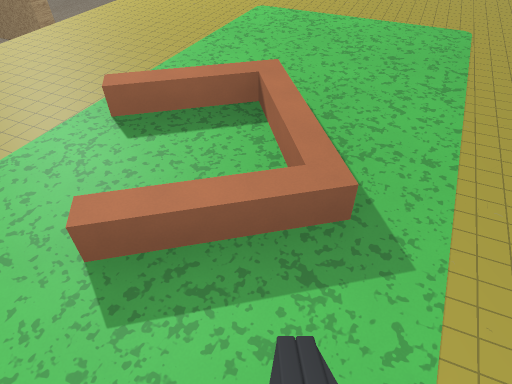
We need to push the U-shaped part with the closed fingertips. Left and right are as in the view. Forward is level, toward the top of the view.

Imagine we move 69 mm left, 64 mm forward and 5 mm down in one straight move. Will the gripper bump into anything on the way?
Yes

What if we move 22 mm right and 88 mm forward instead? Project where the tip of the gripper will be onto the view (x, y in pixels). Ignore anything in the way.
[328, 158]

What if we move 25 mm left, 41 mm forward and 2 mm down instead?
[219, 240]

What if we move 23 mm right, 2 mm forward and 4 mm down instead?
[371, 344]
